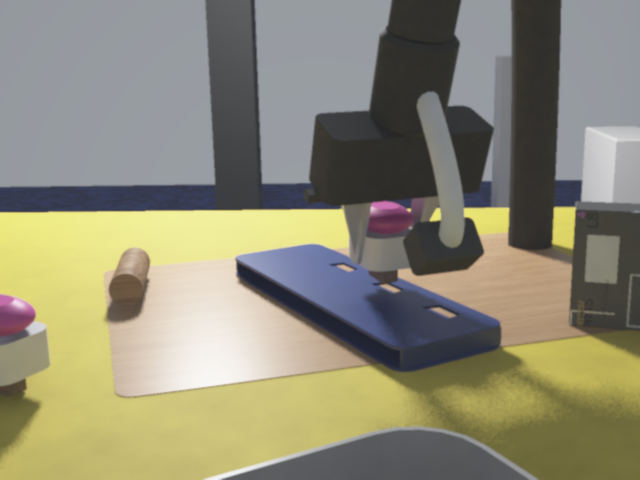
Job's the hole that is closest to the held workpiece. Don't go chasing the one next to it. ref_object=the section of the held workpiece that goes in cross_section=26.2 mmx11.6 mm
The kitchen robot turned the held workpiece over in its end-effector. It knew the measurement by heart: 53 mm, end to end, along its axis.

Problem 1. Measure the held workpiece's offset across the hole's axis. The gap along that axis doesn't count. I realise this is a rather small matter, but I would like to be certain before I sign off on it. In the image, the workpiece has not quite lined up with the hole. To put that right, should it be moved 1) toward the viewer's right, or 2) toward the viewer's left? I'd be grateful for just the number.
1

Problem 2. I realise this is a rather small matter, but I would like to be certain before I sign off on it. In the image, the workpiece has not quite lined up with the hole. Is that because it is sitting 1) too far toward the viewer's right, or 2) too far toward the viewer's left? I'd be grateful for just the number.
2

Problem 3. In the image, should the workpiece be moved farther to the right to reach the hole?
Yes
